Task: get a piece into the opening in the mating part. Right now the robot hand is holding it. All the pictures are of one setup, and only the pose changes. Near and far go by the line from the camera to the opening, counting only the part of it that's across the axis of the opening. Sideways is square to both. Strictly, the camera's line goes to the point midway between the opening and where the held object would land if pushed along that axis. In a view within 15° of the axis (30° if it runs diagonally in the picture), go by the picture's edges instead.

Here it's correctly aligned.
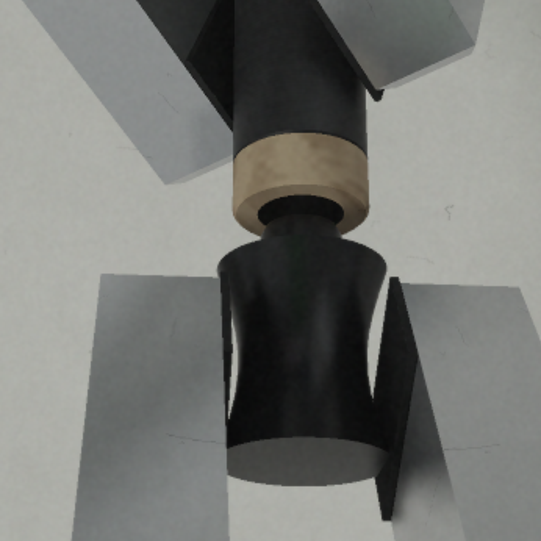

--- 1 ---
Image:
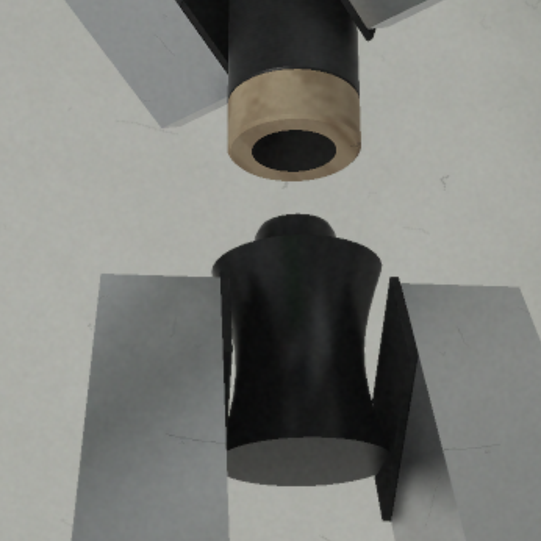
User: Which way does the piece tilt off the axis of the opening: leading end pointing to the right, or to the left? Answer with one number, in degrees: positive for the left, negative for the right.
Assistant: 1

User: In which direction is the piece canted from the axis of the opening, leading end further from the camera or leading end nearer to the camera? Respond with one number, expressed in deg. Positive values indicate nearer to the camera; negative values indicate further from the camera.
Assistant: 0
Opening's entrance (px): (293, 151)
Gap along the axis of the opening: 10.1 mm

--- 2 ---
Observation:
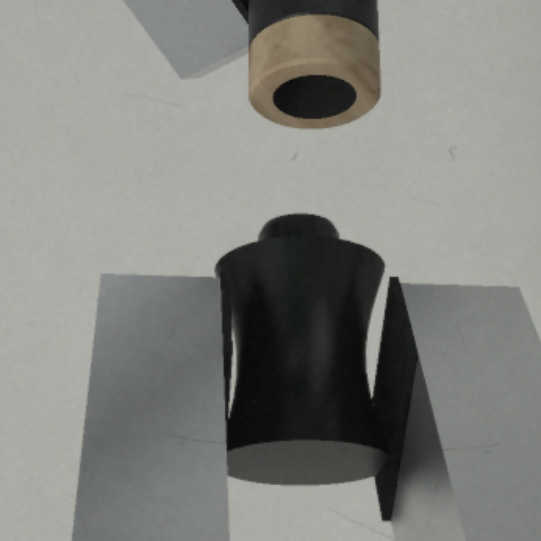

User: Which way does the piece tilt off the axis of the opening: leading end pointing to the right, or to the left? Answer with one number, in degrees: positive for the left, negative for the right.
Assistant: 0

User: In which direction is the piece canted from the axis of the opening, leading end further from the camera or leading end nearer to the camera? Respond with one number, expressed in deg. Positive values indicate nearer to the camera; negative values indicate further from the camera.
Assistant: 1
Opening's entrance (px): (314, 97)
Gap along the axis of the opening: 16.9 mm

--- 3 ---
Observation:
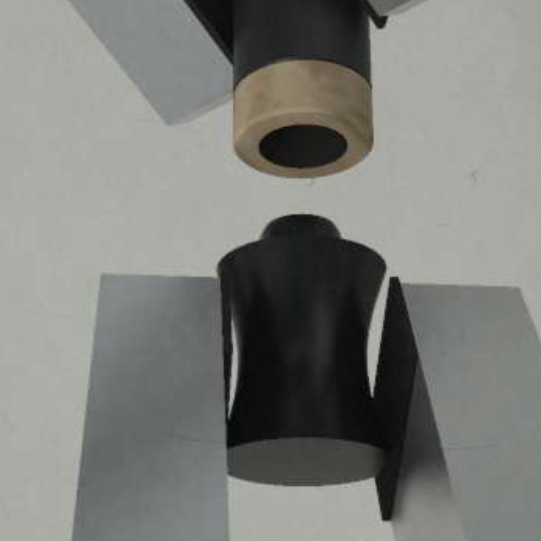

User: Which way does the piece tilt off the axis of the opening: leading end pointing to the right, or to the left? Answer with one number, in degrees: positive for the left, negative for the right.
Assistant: 0

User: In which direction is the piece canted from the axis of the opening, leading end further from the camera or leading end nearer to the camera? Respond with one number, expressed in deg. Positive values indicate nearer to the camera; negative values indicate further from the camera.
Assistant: 0
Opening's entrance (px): (302, 147)
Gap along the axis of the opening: 6.9 mm

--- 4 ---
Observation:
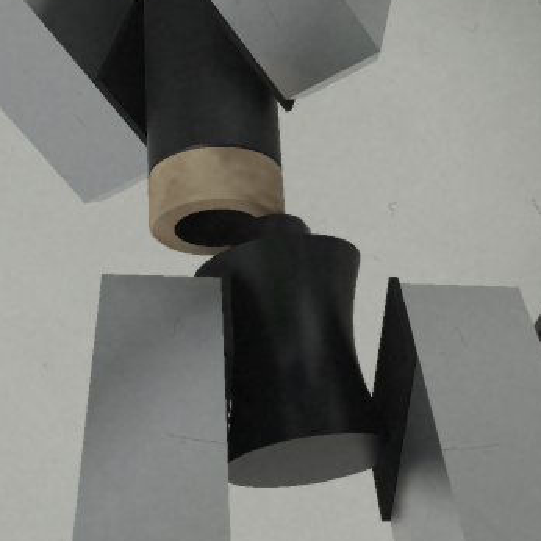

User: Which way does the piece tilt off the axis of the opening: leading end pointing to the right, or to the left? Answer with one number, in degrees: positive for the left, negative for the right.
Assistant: 6
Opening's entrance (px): (217, 228)
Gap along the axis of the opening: 0.5 mm

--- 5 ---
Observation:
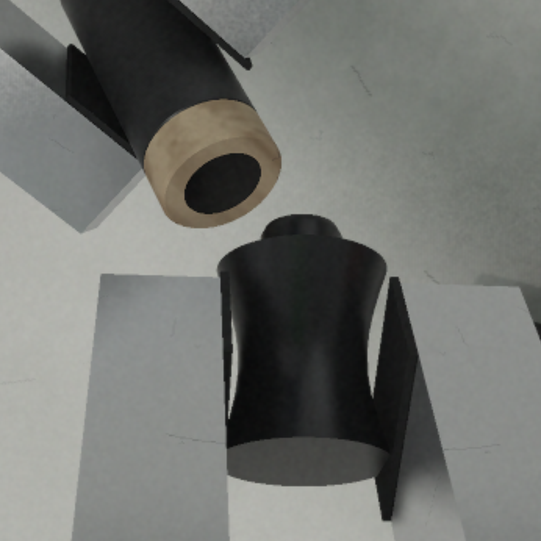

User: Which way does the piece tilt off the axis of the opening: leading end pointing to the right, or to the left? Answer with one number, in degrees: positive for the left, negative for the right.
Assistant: -26

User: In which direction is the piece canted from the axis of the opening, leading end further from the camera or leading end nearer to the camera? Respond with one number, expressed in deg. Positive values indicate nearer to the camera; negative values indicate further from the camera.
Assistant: 7
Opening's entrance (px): (222, 184)
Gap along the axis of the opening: 11.5 mm

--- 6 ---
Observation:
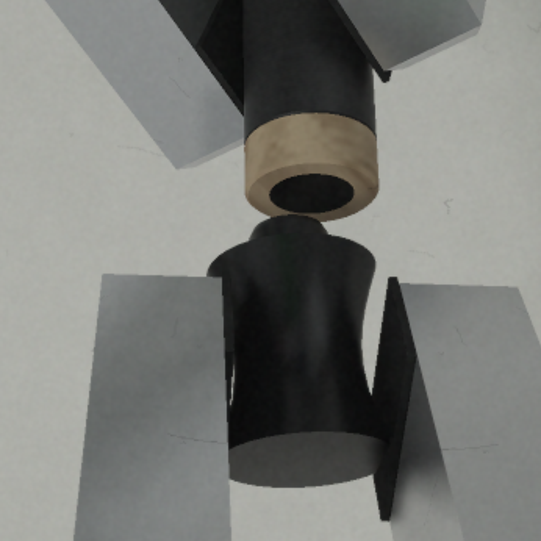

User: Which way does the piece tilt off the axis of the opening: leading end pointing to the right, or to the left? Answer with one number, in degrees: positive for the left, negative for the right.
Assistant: 3

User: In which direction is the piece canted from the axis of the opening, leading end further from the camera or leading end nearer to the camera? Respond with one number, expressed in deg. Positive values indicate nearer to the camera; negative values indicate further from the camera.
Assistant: -1
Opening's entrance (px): (311, 194)
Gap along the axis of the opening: 5.3 mm

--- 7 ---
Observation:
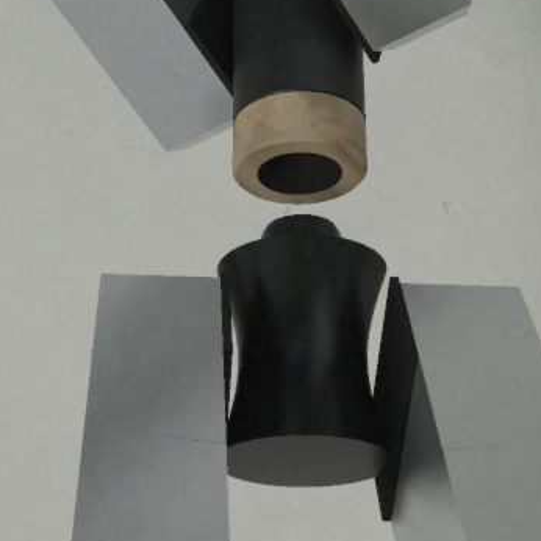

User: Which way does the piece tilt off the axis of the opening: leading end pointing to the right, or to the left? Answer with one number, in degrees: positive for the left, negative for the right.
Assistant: 0

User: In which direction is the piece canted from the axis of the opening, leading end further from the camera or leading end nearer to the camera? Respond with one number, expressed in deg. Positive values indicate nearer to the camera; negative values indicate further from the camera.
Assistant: 0
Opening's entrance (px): (299, 174)
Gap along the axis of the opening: 7.2 mm
